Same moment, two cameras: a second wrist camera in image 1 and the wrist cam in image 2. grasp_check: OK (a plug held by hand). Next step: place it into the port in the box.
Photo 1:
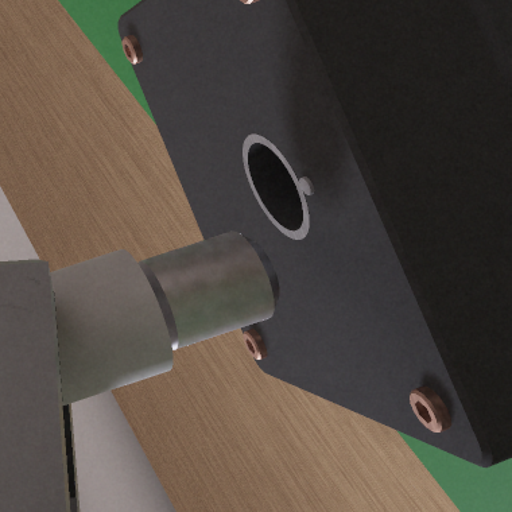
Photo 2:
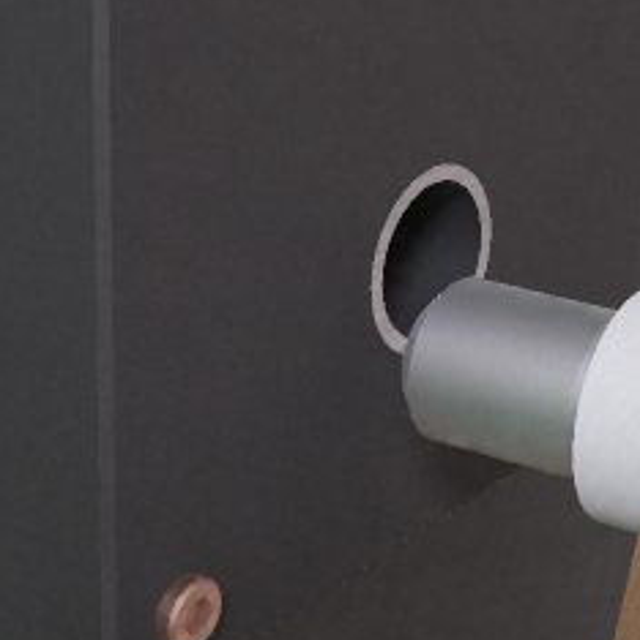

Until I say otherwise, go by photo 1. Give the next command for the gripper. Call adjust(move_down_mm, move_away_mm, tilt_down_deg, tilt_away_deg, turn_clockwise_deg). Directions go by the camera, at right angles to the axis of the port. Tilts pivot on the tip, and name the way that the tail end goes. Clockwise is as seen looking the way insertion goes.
adjust(-8.1, 1.1, 3, 1, 0)
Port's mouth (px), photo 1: (274, 186)
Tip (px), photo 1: (261, 270)
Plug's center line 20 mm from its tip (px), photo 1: (93, 325)
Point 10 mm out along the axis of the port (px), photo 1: (194, 217)
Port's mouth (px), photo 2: (433, 259)
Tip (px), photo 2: (434, 352)
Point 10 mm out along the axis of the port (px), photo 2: (557, 291)
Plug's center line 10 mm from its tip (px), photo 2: (573, 388)
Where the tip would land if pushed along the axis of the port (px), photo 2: (357, 330)
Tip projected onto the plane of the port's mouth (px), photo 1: (312, 250)

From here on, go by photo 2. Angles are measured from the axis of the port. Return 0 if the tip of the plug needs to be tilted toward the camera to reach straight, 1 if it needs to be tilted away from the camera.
1

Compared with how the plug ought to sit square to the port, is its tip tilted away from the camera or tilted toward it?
Toward it

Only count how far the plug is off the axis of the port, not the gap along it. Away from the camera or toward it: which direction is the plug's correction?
Away from the camera.
